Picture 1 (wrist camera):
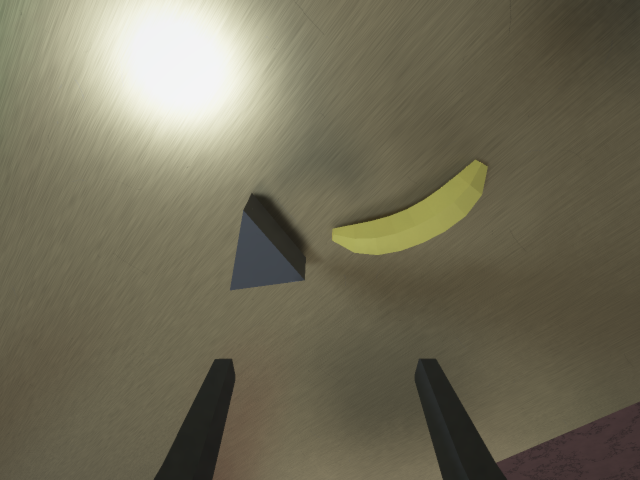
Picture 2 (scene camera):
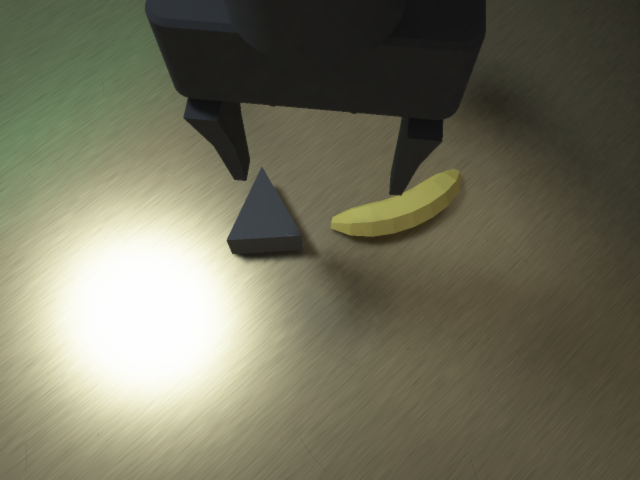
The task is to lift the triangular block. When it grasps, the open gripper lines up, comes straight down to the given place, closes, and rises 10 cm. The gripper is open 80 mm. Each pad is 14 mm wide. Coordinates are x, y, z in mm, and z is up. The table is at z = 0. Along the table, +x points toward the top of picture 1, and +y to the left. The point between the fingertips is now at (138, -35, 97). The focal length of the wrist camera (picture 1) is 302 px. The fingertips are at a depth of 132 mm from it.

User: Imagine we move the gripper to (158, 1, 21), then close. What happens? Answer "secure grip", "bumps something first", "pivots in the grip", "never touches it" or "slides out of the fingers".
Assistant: secure grip
